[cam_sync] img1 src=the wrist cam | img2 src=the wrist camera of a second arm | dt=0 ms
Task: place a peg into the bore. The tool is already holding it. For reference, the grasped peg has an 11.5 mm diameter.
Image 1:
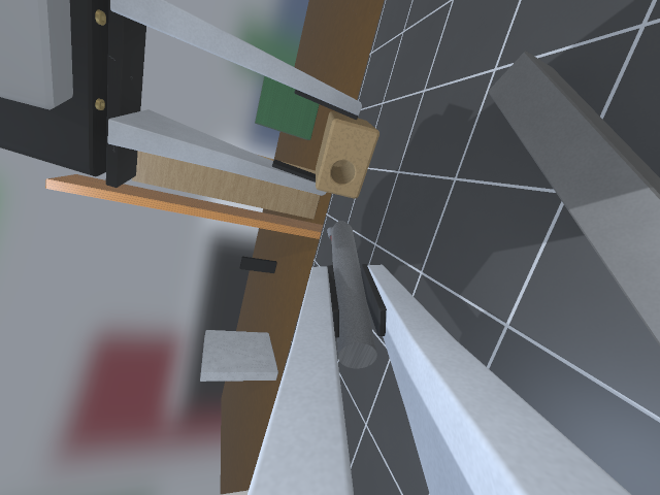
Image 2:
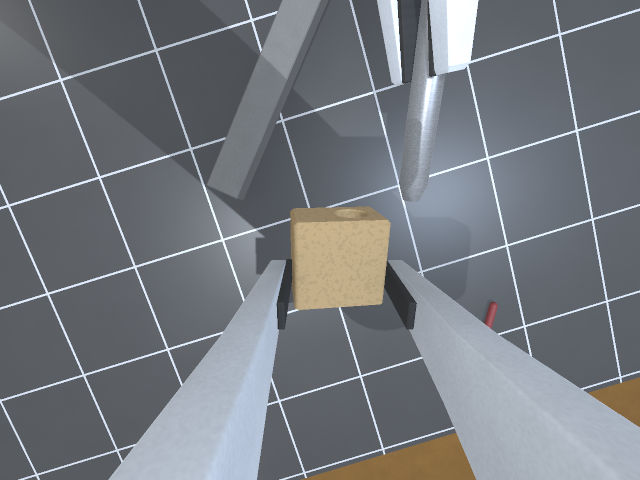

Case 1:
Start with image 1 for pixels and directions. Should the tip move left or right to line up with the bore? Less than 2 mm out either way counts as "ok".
Right
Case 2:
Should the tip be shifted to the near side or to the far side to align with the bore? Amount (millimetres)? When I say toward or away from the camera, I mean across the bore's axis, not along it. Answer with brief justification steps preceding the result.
Image 1: tip at (341, 225), bore at (343, 172)
Image 2: tip at (410, 199), bore at (351, 213)
Let g be the gap along the axis, d the offset away from image 1's camera, and s the offset to the right in image 1
s ≈ -7.0 mm
In image 1 it looks 27.1 mm out along the axis: 0.3 g + 0.95 d + 0.07 s = 27.1
In image 2 it looks 6.8 mm out along the axis: 0.97 g + 0.17 d + 0.18 s = 6.8
Solving: g = 3.4 mm, d = 28.0 mm
Answer: 28.0 mm to the near side
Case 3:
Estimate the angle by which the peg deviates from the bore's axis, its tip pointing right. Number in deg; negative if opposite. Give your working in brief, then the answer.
Tip at (341, 225)
50 mm back along its center line: (348, 282)
If it were straight, that would be at (351, 282)
The difference has a component of 2.6 px left
At about 2.49 px/mm, that's 2.6 / 2.49 = 1.0 mm
Its tail end leans asin(1.0 / 50) = 1° that way, so its tip points right
Answer: +1
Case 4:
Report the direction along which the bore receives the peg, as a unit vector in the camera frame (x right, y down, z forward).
[-0.02, -0.50, 0.86]
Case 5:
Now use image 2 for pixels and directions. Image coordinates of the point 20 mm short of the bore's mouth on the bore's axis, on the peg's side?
(354, 161)
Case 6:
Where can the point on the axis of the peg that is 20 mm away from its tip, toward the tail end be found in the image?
(417, 151)
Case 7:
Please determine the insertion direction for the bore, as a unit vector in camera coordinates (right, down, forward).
[0.00, 0.94, 0.33]
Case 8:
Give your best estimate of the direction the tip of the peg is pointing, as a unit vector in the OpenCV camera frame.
[-0.01, 0.94, 0.35]
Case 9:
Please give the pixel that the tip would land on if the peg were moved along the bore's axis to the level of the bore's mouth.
(409, 207)
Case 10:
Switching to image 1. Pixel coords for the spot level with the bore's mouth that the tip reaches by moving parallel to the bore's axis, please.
(340, 223)
